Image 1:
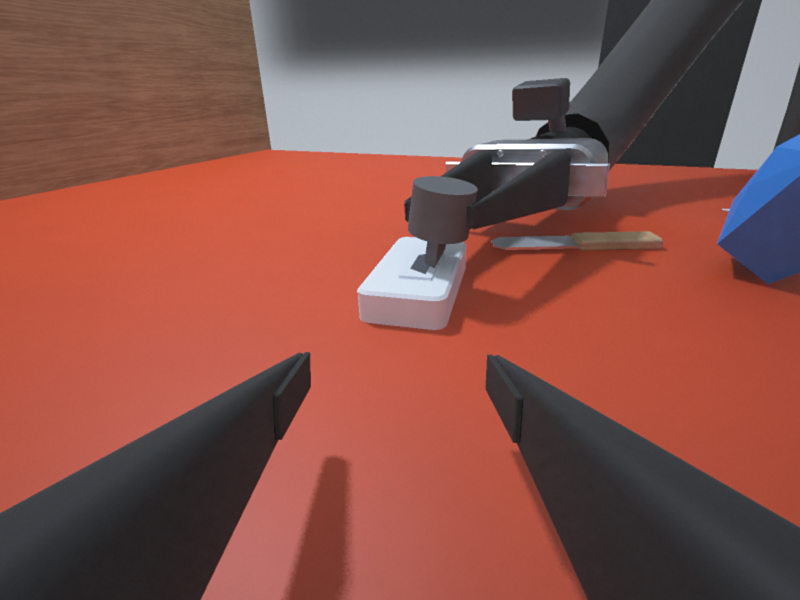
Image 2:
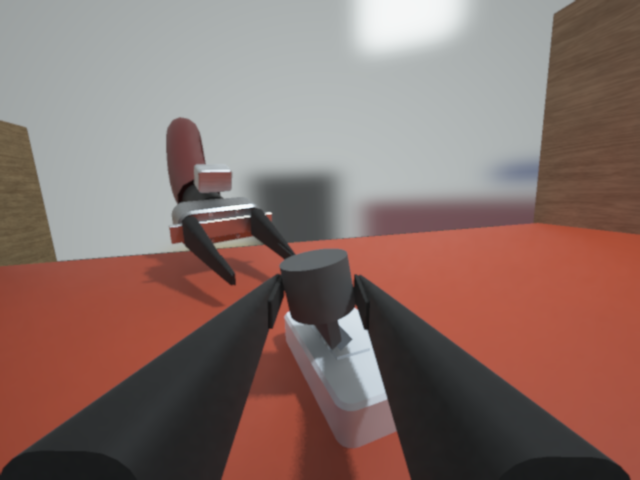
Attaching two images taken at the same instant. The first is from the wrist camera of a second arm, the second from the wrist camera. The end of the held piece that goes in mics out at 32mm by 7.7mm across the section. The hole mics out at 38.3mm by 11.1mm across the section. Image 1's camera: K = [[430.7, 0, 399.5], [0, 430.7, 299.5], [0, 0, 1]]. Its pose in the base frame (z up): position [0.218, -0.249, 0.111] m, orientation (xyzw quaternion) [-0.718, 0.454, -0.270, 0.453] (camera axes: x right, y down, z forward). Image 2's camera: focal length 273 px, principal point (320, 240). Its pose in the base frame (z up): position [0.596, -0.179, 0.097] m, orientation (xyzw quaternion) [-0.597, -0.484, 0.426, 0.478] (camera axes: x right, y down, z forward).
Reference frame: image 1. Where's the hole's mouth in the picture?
(423, 262)
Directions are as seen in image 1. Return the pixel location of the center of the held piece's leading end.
(434, 257)
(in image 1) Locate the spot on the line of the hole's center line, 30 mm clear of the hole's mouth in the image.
(423, 214)
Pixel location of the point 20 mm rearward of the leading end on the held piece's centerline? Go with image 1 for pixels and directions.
(438, 227)
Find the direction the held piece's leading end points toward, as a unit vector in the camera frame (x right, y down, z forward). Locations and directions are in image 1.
[-0.10, 0.86, 0.50]
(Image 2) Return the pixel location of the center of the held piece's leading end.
(328, 334)
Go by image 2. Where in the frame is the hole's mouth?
(335, 331)
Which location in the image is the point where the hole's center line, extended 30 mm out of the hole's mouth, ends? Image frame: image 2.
(333, 283)
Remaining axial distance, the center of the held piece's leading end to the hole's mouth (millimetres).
1.8 mm
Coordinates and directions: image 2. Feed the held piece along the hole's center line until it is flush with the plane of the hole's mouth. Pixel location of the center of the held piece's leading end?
(328, 337)
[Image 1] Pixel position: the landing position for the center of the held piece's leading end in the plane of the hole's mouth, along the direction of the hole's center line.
(434, 260)
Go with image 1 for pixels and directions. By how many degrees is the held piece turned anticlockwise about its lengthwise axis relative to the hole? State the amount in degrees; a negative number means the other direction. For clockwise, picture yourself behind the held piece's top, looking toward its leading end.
-2
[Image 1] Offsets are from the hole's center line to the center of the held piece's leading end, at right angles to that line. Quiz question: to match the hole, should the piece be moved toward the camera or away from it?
Toward it
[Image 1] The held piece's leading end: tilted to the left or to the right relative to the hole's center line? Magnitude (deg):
7° left
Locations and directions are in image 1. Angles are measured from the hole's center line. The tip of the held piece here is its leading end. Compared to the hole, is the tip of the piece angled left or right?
Left.
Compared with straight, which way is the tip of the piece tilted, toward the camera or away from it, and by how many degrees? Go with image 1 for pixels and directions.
Away from the camera, 3°
